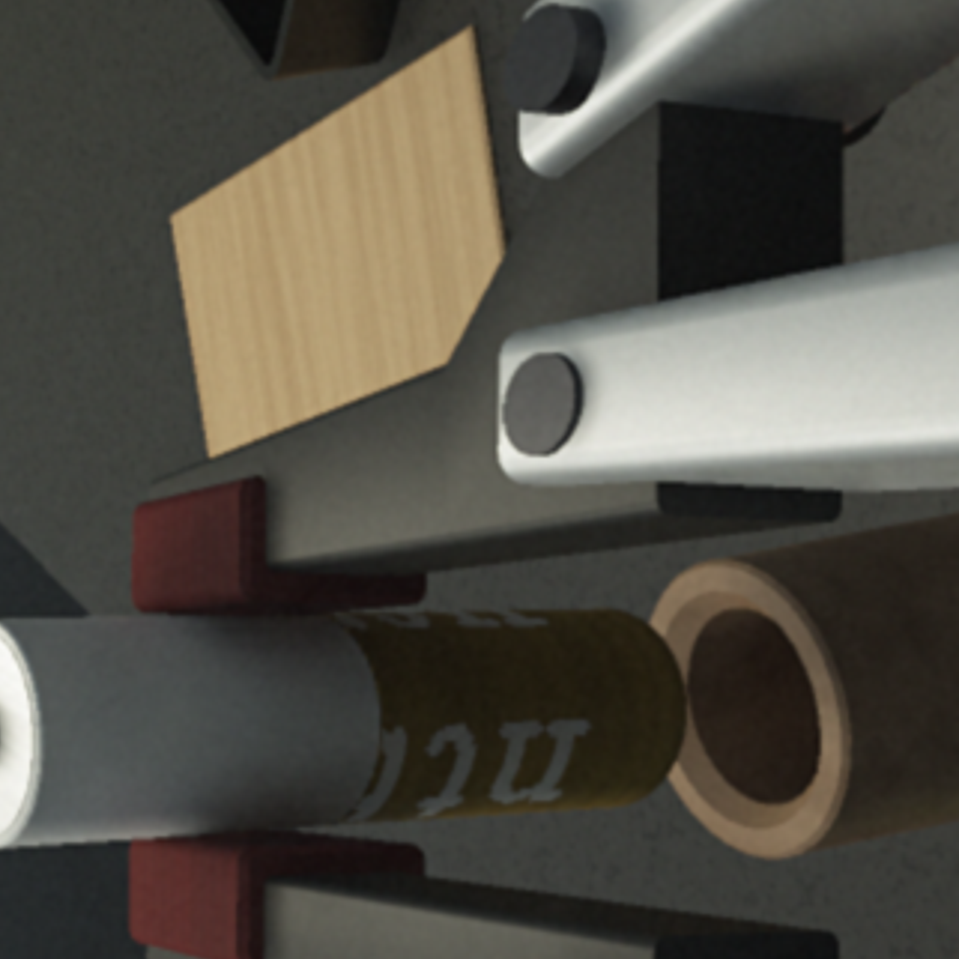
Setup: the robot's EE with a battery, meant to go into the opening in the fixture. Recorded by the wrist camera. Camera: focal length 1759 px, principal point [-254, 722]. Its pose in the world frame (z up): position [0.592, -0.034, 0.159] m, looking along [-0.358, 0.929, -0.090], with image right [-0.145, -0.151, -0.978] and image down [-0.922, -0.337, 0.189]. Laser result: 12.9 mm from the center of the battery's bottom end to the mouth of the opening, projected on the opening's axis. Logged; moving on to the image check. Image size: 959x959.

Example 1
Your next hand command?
Swing the battery's tail end 7 deg toward the bottom of the picture and 15 deg further from the camera, pivoting on its tip. Move the battery 2 mm toward the bottom of the picture and 6 mm further from the camera. Then push it straight in.
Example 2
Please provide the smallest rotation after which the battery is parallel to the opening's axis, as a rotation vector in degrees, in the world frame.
[-10, -13, 0]
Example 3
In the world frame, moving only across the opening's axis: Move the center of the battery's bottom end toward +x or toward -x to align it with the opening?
-x
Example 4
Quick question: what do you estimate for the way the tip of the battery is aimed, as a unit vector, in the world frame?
[-0.22, 0.17, -0.96]
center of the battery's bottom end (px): [609, 707]
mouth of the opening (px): [734, 710]
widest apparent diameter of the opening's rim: 203 px
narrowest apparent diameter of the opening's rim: 127 px
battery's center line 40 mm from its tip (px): [121, 728]
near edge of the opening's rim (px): [800, 697]
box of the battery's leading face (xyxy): [534, 609, 691, 807]
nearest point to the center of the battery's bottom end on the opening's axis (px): [573, 742]
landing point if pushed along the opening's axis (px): [775, 674]
